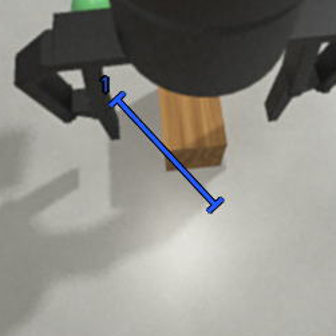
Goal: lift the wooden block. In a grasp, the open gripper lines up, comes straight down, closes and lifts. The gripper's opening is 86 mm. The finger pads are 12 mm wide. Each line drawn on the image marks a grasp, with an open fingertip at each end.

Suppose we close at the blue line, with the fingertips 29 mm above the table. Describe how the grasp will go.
It slips out as the fingers close.
